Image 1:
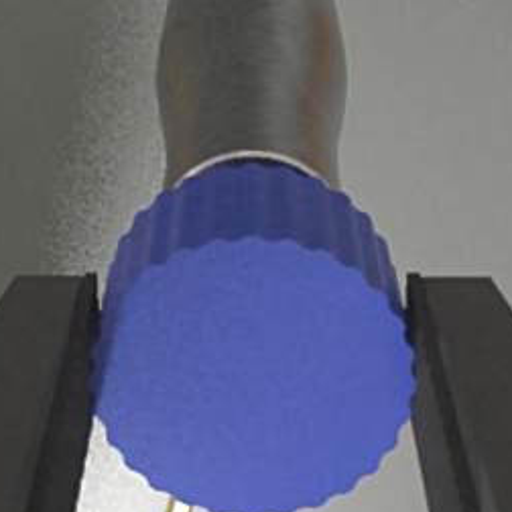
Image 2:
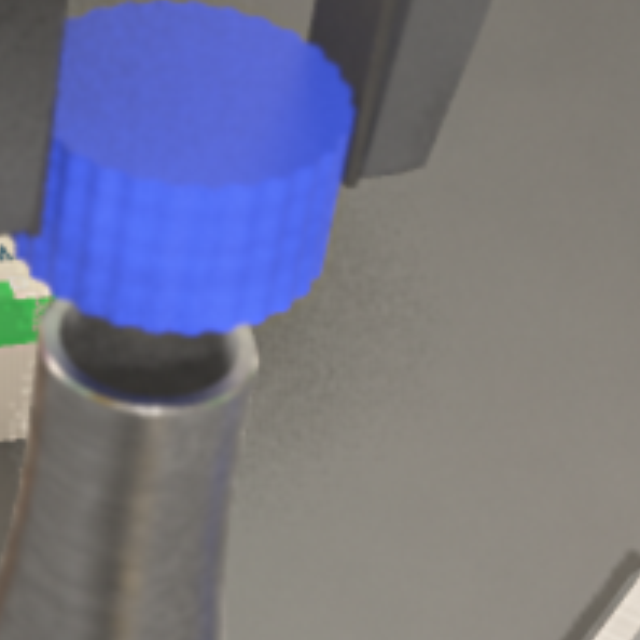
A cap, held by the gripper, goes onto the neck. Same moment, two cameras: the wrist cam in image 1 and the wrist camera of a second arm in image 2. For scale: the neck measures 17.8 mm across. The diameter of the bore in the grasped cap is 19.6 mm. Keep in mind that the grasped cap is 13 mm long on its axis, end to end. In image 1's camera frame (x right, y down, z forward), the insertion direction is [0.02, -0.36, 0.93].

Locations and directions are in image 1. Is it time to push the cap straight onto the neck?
Yes. It's lined up and straight, so slide it straight on.
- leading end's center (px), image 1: [251, 297]
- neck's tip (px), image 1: [251, 241]
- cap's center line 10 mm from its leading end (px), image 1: [251, 360]
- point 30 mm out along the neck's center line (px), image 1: [252, 432]
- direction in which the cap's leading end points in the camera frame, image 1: [0.03, -0.36, 0.93]
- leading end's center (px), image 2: [165, 232]
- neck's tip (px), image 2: [149, 338]
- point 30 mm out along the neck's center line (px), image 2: [197, 19]
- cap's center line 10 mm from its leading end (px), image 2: [181, 126]
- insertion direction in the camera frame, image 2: [-0.03, 0.75, 0.66]
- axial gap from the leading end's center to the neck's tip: 11 mm
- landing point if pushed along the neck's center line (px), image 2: [148, 338]
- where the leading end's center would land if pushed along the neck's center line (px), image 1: [251, 241]
